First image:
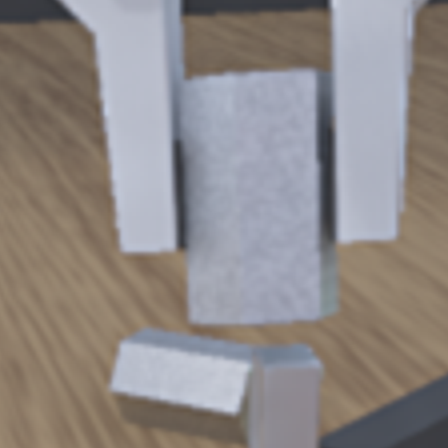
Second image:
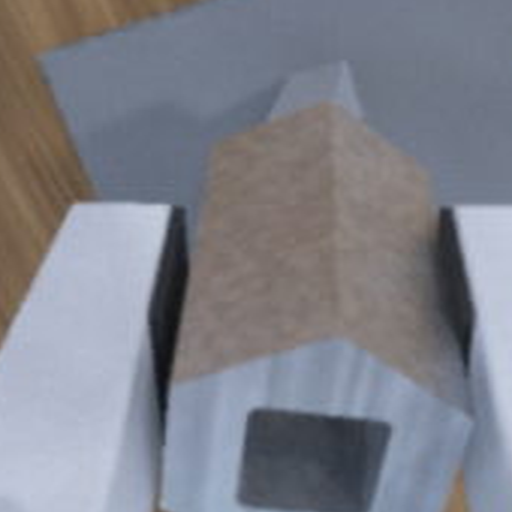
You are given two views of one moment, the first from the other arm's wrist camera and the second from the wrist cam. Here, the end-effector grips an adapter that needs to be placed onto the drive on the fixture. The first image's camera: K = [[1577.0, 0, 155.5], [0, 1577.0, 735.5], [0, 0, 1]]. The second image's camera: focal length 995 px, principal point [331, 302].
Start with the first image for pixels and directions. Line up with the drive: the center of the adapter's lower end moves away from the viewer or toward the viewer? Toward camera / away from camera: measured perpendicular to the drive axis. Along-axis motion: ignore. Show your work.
The first image: leading end at [264, 318], drive at [286, 353]
The second image: leading end at [312, 207], drive at [286, 215]
Let g be the gap along the axis, d the offset away from the first image's camera, and s the offset to the right in the first image
s ≈ -3.6 mm
In the first image it looks 5.2 mm out along the axis: 0.95 g + 0.32 d = 5.2
In the second image it looks -1.5 mm out along the axis: 0.36 g + 0.86 d + 0.36 s = -1.5
Solving: g = 6.5 mm, d = -2.9 mm
Answer: away

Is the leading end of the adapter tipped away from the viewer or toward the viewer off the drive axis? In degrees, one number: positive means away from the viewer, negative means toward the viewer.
-12

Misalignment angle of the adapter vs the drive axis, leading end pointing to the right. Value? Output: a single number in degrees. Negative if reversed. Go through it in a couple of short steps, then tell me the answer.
Leading end at [264, 318]
30 mm back along its center line: [257, 109]
If it were straight, that would be at [270, 112]
The difference has a component of 13.6 px to the left
At about 6.87 px/mm, that's 13.6 / 6.87 = 2.0 mm
Its rear end leans asin(2.0 / 30) = 4° that way, so its leading end points to the right
Answer: +4

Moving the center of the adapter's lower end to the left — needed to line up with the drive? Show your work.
Leading end at [264, 318], drive at [286, 353]
Gap along the axis ≈ 6.4 mm
Pushed straight on, it lands at [263, 359]
Its miss has a component of 22.8 px to the left
Scale that way ≈ 6.39 px/mm
Offset = 22.8 / 6.39 = 3.6 mm
Answer: no

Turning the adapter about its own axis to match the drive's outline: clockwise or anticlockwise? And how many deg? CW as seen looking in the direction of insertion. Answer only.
27° anticlockwise
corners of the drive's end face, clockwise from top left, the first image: [256, 347], [305, 344], [317, 360], [266, 363]
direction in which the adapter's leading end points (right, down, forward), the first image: [0.06, 0.94, 0.33]
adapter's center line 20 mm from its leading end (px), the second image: [311, 335]
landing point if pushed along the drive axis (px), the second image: [317, 187]
